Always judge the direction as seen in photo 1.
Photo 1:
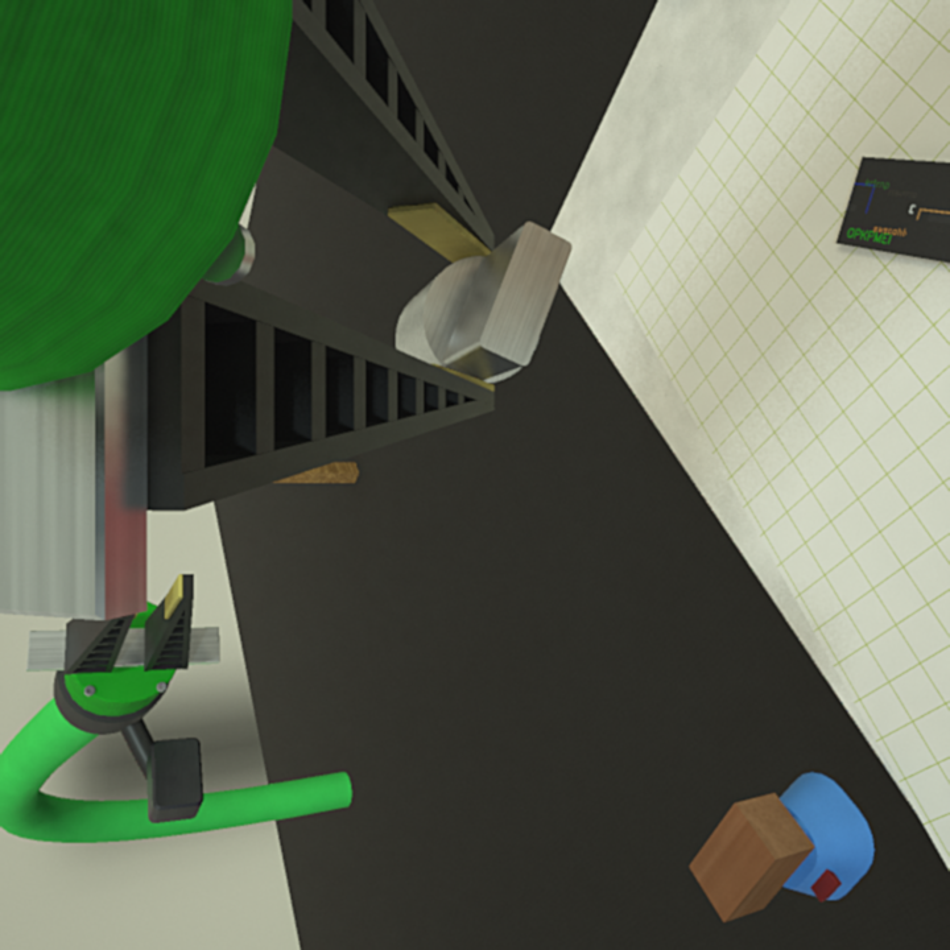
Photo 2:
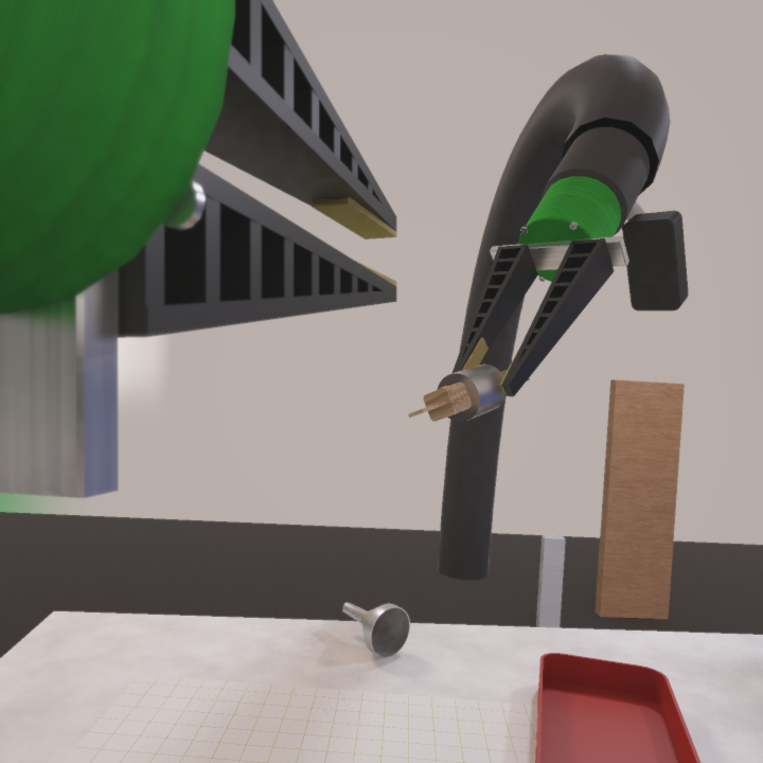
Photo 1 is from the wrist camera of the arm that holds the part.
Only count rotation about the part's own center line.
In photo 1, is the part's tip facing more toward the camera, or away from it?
away
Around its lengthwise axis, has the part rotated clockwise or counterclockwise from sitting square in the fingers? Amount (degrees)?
22 degrees clockwise
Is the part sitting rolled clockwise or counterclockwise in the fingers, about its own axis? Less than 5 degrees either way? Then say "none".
clockwise
